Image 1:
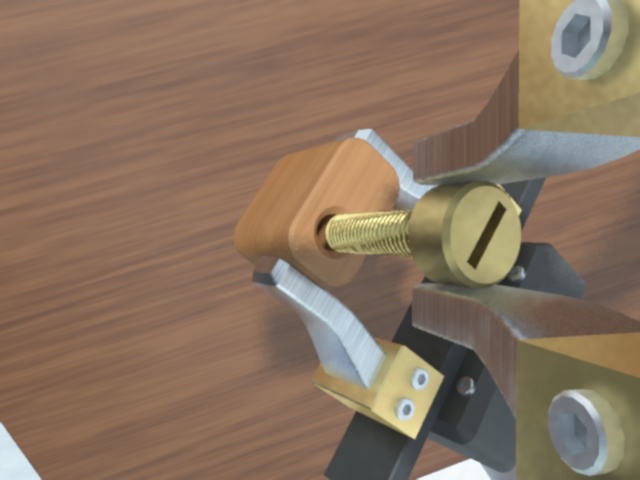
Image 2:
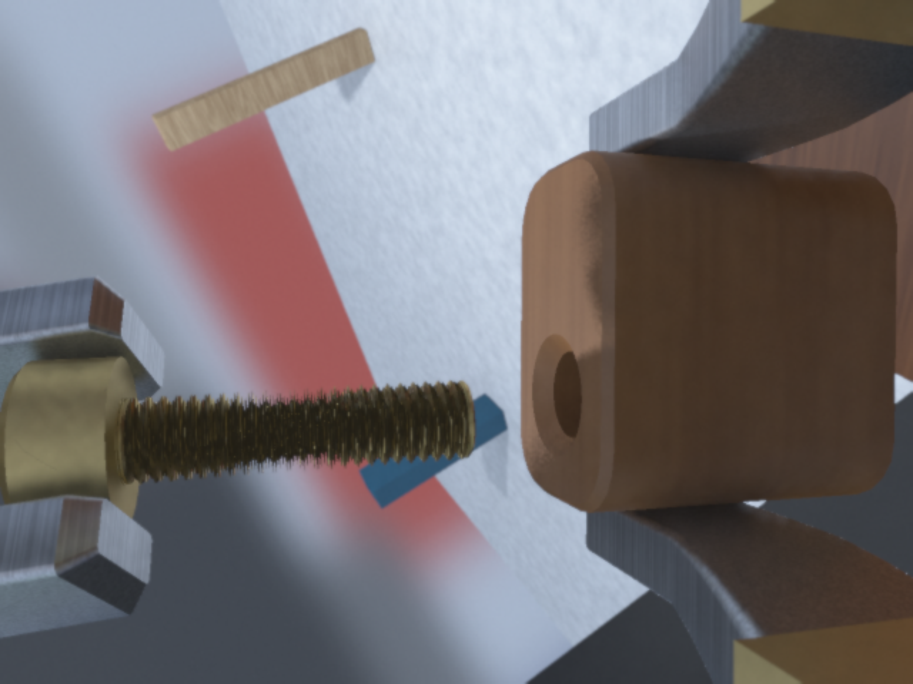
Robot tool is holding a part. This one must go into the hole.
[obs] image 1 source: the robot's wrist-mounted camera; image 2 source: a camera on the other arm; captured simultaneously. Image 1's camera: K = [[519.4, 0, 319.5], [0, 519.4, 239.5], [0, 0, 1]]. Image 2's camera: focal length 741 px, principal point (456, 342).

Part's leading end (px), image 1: (341, 233)
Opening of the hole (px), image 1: (336, 232)
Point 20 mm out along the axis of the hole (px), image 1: (395, 232)
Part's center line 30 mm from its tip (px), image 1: (440, 234)
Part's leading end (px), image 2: (466, 418)
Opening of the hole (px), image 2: (555, 394)
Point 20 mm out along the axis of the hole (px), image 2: (350, 398)
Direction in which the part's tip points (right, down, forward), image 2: [0.97, -0.04, 0.23]
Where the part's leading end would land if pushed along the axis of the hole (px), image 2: (541, 416)
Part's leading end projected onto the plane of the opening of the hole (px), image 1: (320, 233)

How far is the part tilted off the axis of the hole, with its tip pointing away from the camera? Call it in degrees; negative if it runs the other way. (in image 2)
-3

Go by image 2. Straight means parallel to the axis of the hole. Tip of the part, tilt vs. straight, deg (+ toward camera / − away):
3°

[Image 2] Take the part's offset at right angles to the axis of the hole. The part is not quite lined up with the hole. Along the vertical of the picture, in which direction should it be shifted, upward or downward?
Upward

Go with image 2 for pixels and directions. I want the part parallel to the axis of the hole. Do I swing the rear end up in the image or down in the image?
Up

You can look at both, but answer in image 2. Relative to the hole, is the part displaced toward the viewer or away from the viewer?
Away from the viewer

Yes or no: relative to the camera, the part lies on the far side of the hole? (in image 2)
Yes
